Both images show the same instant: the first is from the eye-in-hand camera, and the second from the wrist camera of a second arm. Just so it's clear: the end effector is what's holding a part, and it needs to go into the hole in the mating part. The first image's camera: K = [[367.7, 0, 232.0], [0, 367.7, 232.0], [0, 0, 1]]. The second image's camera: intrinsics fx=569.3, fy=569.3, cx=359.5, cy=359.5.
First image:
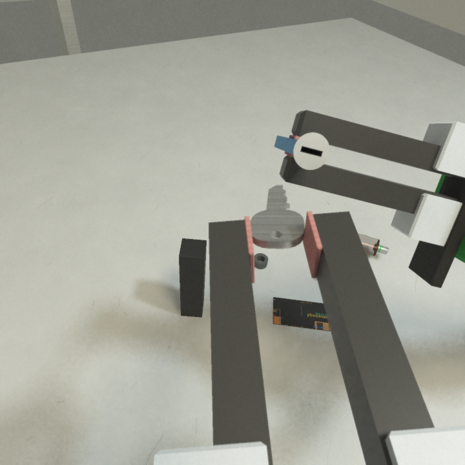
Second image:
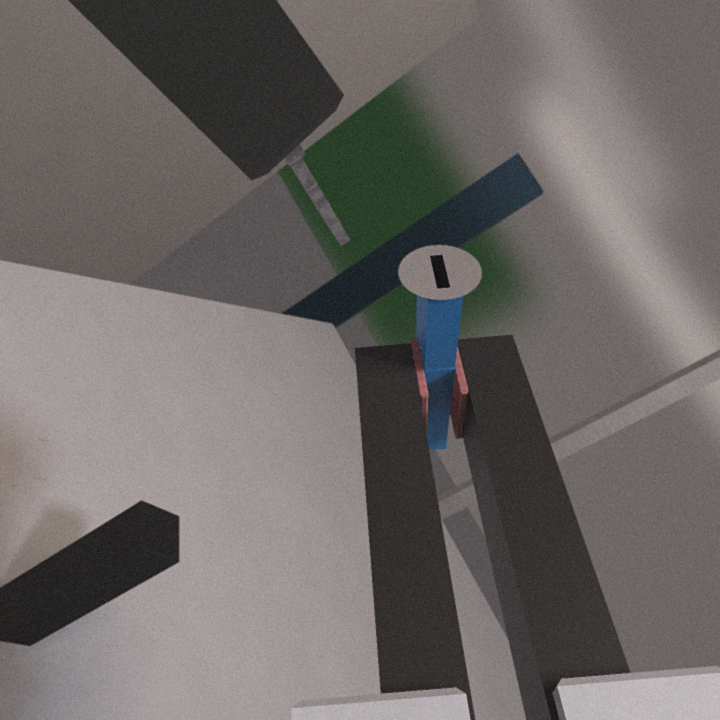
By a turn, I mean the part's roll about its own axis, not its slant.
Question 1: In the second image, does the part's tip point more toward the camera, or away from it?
away
